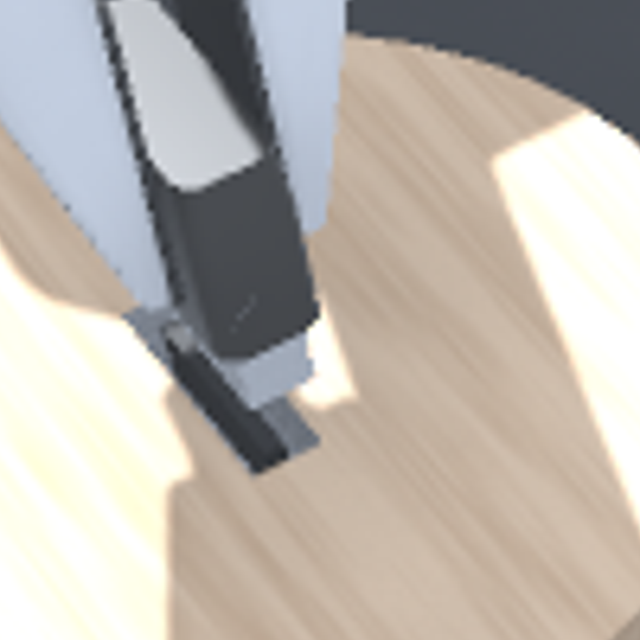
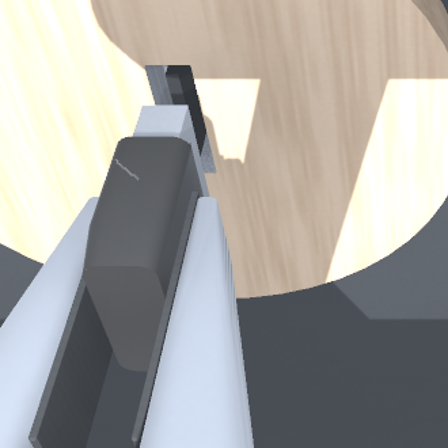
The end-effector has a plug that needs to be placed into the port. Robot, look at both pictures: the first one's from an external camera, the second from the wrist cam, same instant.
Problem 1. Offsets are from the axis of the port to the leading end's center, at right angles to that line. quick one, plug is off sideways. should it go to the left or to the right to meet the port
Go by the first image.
to the left
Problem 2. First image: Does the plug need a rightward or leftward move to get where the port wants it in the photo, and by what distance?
Leftward, 1.1 mm
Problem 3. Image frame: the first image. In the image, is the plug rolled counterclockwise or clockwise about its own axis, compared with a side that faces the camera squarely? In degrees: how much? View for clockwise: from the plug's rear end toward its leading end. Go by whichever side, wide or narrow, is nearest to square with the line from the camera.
counterclockwise, 18°
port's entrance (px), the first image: (220, 378)
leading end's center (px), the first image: (218, 314)
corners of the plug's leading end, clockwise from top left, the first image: (121, 250), (187, 218), (317, 378), (250, 412)
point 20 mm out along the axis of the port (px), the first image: (180, 220)
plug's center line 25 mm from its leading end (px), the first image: (167, 110)
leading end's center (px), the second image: (180, 160)
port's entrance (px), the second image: (182, 122)
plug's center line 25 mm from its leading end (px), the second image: (141, 305)
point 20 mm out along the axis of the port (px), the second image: (154, 225)
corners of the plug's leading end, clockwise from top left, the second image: (142, 104), (188, 104), (213, 210), (172, 210)
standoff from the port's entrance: 7.7 mm
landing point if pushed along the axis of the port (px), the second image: (189, 123)
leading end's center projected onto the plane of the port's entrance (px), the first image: (233, 373)
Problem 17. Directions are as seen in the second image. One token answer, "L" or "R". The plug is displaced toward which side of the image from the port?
R
